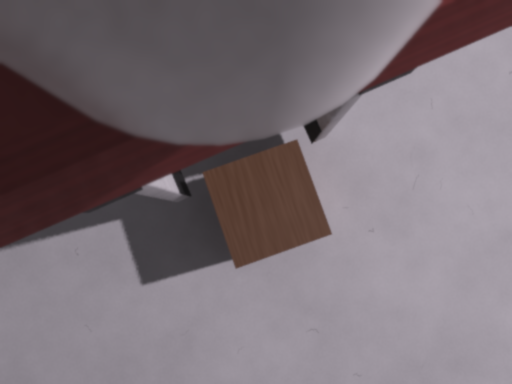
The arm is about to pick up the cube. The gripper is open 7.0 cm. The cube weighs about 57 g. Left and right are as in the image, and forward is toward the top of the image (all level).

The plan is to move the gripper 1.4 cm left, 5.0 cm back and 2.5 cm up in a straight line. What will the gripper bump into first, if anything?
The cube
